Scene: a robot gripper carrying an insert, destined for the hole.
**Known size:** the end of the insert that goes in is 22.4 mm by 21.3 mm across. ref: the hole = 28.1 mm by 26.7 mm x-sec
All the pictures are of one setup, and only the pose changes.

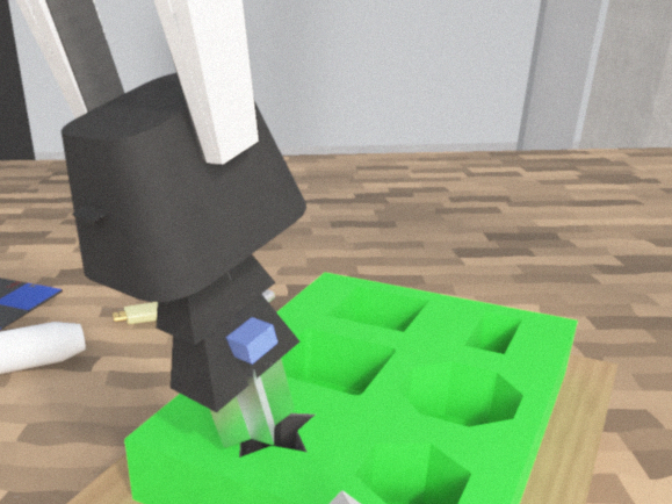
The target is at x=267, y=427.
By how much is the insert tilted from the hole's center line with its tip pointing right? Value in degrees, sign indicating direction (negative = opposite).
13
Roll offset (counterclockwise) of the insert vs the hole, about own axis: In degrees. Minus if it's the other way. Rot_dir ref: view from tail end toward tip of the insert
-16
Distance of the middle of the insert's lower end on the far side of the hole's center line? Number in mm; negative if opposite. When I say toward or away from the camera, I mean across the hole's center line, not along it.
-5
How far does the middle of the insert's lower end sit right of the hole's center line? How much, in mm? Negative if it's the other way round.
-4
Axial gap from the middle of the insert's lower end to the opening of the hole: 5 mm

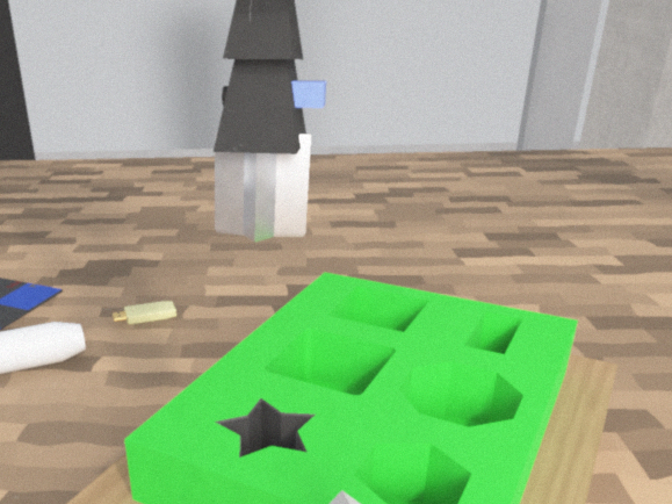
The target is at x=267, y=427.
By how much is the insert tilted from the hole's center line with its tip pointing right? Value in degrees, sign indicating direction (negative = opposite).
-2
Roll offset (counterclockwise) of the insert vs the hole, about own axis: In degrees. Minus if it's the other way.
21
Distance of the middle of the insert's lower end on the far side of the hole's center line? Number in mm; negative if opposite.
3
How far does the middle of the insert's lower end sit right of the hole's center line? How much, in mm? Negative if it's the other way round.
-1
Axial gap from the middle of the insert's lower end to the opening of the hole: 57 mm

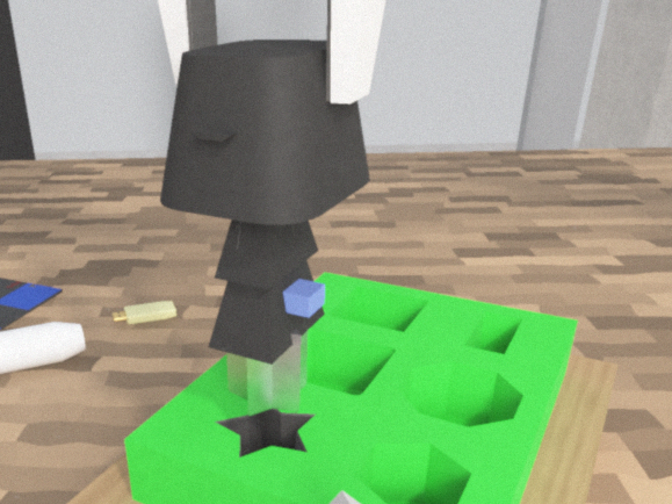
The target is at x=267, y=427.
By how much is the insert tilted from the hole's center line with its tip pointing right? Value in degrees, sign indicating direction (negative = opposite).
0
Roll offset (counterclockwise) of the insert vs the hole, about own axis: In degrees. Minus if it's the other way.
0
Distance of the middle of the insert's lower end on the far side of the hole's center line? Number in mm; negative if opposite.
1
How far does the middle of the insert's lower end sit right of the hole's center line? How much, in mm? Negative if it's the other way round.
1
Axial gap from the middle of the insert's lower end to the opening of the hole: 10 mm

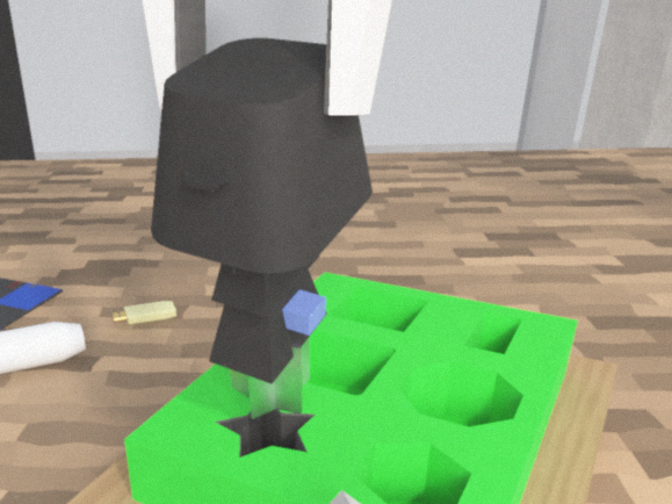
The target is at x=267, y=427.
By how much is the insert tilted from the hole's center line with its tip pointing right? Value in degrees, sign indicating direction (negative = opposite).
2
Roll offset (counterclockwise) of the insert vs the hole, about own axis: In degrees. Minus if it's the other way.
-1
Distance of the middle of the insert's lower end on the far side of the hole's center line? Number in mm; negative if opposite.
2
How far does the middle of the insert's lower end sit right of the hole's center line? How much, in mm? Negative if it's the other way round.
1
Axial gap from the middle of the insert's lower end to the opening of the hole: 10 mm

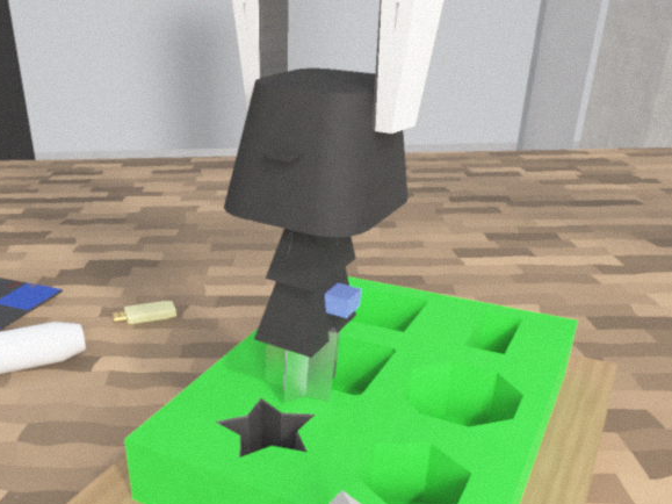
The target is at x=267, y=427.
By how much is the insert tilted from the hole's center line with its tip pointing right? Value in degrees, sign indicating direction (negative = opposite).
-3
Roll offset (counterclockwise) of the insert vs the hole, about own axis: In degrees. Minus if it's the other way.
-1
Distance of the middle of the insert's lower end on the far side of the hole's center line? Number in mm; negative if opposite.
21
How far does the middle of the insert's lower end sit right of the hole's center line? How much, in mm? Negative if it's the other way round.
10
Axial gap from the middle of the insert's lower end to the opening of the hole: 1 mm

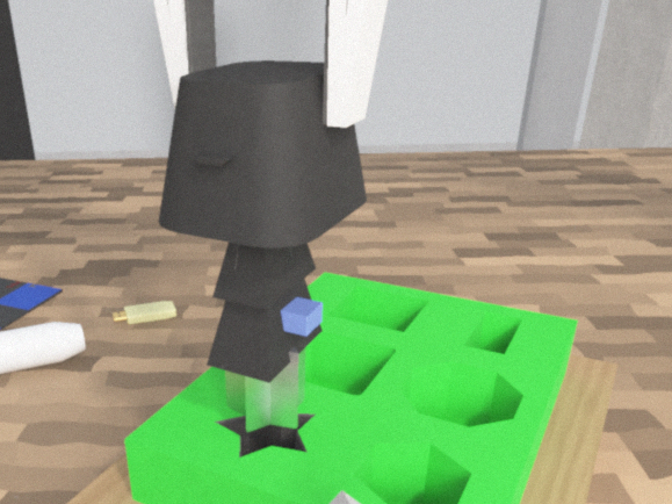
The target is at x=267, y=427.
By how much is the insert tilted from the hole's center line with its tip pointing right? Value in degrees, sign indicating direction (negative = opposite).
0
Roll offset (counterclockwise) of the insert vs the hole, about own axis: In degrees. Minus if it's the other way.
0
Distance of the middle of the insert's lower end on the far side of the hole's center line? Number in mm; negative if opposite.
0
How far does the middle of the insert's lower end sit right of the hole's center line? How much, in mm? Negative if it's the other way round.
0
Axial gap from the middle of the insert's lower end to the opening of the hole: 5 mm

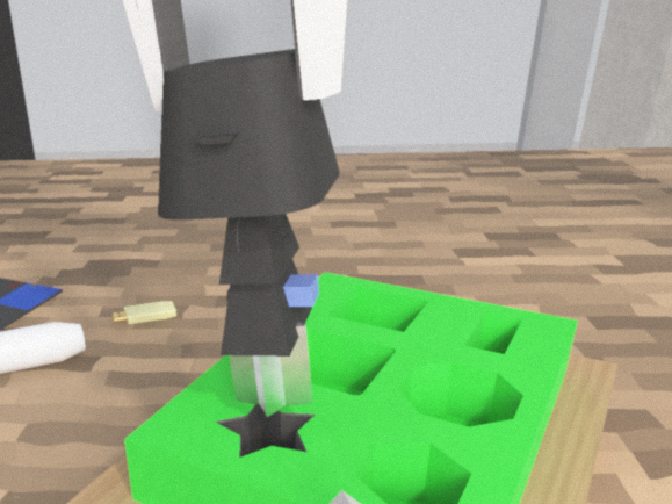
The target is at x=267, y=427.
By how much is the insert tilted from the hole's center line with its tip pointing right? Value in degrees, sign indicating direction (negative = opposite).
6
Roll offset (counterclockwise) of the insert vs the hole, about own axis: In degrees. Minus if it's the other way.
15
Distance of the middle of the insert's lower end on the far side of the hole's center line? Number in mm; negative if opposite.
5
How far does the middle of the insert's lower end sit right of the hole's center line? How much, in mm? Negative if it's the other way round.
3
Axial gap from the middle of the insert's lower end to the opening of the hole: 8 mm

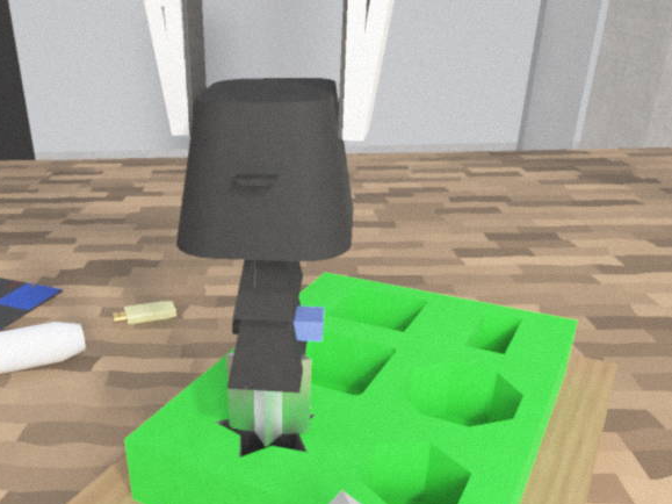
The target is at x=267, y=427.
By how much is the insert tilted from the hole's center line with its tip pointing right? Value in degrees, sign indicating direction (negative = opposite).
0
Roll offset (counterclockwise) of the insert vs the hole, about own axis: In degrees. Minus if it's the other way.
22
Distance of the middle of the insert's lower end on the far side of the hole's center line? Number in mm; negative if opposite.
0
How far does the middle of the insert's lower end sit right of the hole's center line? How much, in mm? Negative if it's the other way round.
1
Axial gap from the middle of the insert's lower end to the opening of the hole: 2 mm
